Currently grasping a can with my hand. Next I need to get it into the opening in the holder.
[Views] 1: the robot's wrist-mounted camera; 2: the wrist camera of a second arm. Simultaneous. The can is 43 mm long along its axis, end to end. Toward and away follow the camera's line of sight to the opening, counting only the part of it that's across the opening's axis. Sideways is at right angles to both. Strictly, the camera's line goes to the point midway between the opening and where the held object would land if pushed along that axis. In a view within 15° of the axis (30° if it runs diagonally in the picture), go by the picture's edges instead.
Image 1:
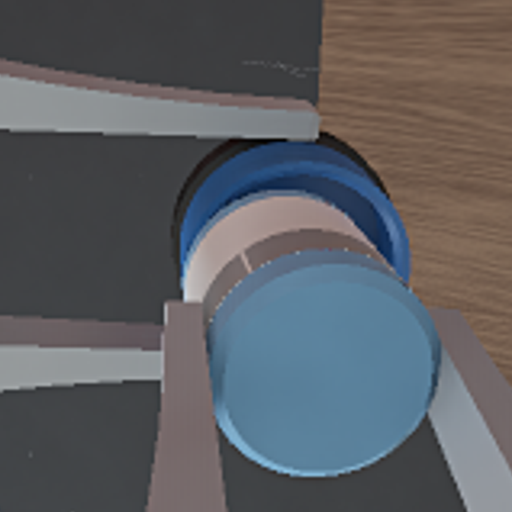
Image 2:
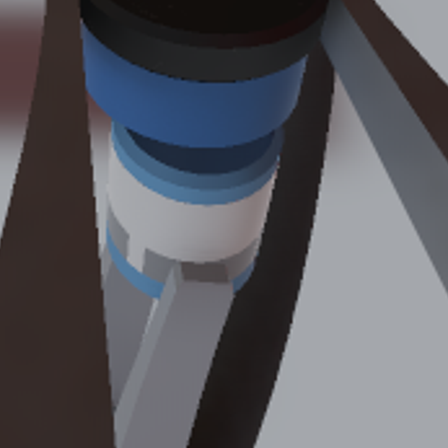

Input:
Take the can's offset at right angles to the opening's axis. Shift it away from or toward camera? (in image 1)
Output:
Away
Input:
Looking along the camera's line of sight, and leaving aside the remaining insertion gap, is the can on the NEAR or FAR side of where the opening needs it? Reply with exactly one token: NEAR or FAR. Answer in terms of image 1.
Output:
NEAR
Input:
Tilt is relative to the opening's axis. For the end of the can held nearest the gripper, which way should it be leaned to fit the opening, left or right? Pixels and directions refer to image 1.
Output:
left
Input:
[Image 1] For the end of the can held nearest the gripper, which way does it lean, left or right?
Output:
right
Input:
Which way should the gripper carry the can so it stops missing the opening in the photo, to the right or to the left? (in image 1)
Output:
It should carry it to the right.
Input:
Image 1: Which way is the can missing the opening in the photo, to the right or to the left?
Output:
It's missing it to the left.
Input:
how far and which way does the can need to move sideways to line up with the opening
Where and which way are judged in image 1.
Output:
4.3 mm right
